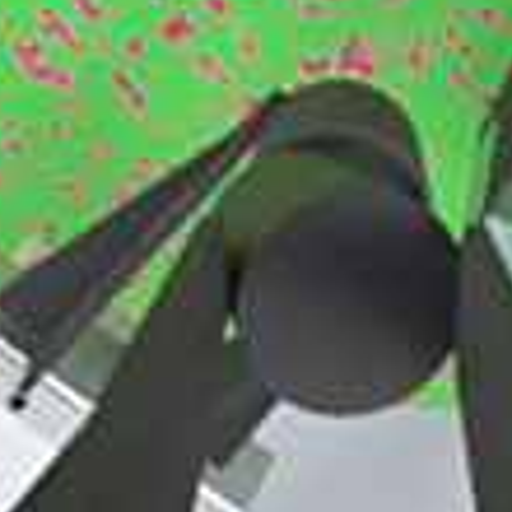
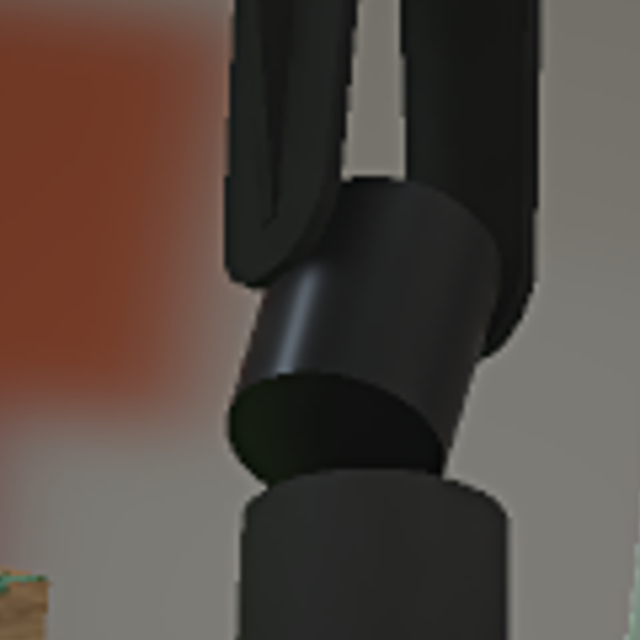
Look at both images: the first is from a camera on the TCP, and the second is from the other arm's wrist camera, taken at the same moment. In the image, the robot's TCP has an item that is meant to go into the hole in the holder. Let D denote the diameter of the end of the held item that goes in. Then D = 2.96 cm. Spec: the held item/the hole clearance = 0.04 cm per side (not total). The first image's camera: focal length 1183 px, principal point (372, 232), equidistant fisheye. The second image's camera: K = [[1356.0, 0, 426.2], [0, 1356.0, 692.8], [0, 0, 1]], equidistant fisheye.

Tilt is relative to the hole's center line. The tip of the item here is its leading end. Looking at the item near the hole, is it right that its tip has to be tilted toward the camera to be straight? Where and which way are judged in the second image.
No
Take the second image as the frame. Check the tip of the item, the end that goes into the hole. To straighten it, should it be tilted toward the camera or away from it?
Away from it
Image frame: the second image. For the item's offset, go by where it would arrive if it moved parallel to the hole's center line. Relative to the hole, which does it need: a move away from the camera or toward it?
away
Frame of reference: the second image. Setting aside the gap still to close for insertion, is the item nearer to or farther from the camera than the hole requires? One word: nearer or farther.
nearer
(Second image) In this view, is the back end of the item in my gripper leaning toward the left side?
No
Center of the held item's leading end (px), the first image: (293, 238)
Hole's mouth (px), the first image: (334, 224)
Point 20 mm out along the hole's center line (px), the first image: (332, 265)
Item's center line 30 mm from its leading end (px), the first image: (347, 296)
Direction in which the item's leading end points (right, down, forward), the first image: [-0.30, -0.25, 0.92]
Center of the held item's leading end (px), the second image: (334, 448)
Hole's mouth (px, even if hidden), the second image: (375, 524)
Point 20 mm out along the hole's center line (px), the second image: (377, 382)
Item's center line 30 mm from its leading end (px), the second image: (384, 283)
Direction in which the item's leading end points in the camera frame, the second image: [-0.18, 0.86, -0.48]
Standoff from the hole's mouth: 8.6 mm
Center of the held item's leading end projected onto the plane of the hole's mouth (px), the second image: (332, 512)
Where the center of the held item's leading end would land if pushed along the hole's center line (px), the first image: (295, 221)
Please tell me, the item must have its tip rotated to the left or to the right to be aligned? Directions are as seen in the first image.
To the right.
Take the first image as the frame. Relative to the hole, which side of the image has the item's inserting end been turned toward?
Left
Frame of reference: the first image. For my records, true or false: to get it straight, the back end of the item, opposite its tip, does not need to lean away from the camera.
False
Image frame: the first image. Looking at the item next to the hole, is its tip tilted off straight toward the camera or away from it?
Its tip is tilted off away from the camera.
